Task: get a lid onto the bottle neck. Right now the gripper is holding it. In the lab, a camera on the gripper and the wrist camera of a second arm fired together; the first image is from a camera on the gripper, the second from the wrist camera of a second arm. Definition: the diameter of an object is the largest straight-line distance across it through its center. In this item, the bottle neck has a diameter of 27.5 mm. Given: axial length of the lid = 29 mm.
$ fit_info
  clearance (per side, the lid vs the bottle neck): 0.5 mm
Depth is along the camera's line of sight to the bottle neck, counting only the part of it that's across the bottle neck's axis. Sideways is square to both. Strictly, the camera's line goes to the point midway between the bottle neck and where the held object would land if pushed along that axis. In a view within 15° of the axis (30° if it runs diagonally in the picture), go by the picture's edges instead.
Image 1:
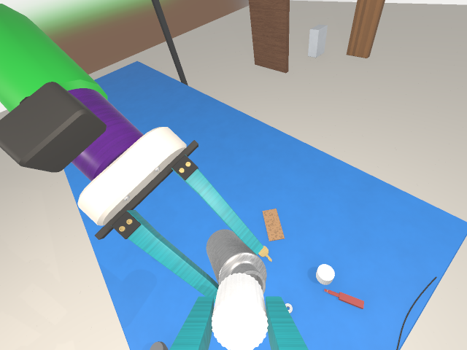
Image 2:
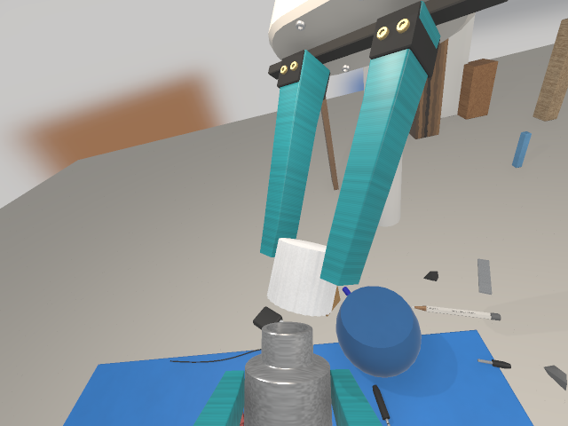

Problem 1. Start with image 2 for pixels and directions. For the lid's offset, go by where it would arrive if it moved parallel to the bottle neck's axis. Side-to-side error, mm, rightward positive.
6.4 mm

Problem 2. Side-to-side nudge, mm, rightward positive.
-6.4 mm

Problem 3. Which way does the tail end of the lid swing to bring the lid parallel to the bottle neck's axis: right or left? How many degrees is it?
13 degrees left

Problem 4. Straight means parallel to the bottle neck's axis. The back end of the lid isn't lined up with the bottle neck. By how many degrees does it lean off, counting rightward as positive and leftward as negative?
+13°

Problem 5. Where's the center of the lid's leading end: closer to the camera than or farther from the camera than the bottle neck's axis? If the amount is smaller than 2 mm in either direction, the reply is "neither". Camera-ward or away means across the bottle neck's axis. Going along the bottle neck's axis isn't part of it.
Closer

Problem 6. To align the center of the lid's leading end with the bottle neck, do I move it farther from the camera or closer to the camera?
Farther

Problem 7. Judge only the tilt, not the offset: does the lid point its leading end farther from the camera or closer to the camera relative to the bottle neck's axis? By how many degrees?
11 degrees farther
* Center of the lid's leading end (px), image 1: (240, 295)
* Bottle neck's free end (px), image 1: (250, 288)
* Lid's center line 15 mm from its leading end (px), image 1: (239, 308)
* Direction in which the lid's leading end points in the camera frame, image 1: [0.04, -0.02, 1.00]
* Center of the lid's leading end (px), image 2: (299, 301)
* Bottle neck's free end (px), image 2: (287, 327)
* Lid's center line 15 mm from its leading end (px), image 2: (305, 272)
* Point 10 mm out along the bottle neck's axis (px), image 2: (286, 307)
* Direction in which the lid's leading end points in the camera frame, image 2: [-0.21, 0.98, 0.01]
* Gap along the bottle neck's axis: 15.0 mm
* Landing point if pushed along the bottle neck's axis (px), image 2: (299, 333)
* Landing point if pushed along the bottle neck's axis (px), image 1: (234, 285)

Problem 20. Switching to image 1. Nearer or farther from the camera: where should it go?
farther

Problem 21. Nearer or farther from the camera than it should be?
nearer
